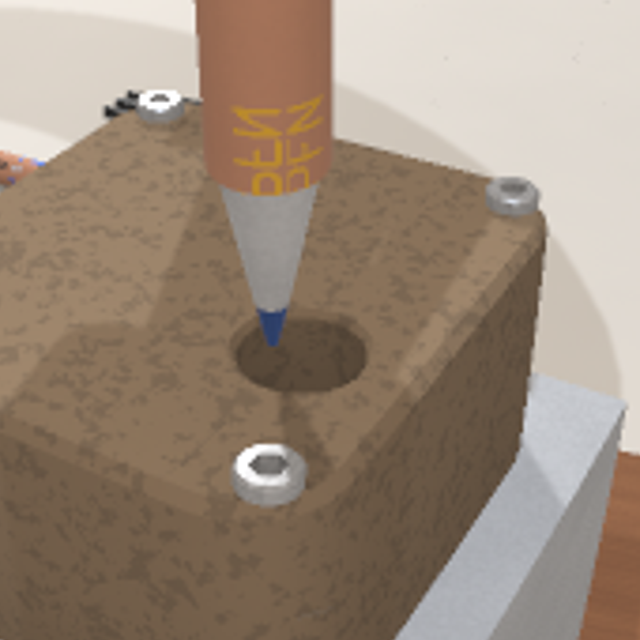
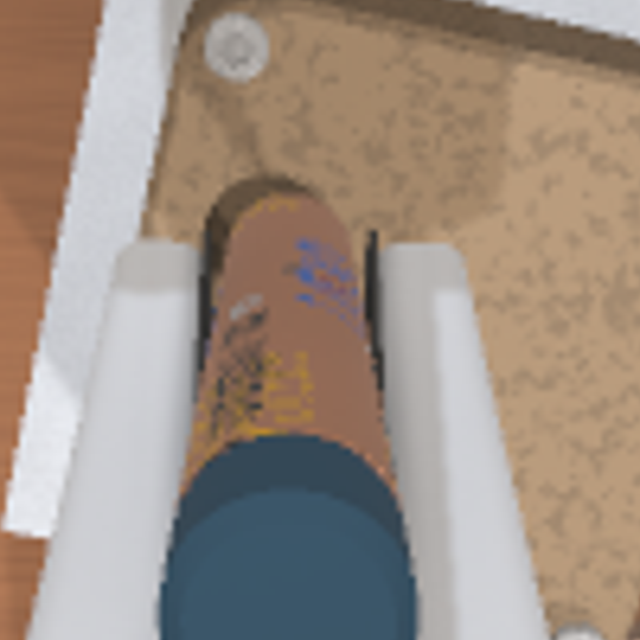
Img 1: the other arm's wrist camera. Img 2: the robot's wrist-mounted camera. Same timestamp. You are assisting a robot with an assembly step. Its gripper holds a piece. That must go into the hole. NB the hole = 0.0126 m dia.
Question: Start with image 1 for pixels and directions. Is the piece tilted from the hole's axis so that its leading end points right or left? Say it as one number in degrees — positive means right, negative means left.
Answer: 0

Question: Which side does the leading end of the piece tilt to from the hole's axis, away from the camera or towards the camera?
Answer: away

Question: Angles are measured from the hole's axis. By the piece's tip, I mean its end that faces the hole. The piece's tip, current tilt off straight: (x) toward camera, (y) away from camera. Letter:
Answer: y
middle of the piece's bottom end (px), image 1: [272, 342]
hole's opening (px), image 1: [301, 348]
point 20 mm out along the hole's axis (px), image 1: [302, 161]
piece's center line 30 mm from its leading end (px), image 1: [265, 57]
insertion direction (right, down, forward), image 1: [0.04, 0.85, 0.53]
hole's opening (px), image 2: [267, 239]
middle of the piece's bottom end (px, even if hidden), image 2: [289, 219]
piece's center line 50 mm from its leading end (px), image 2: [289, 326]
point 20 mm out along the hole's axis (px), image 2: [270, 297]
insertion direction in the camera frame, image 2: [-0.04, -0.30, 0.95]
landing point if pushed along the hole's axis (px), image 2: [289, 215]
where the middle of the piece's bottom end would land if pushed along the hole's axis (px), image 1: [272, 359]

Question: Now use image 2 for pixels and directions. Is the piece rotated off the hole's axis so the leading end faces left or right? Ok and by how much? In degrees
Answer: right, 1°

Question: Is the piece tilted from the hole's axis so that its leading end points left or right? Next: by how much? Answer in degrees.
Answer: right, 1°
